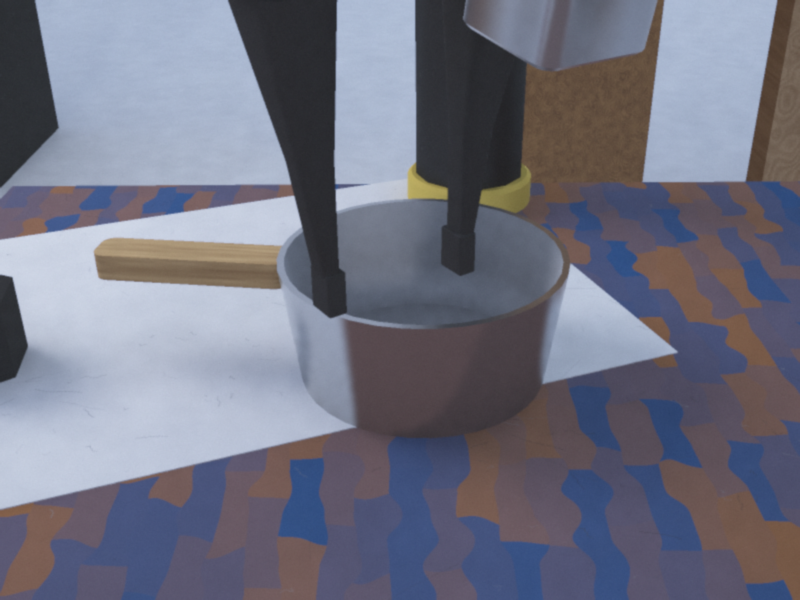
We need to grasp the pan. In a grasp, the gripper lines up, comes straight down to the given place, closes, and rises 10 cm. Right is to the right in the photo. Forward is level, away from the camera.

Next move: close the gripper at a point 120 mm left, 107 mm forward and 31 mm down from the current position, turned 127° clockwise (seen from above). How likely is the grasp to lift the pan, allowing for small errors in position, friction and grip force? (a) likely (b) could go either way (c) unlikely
c
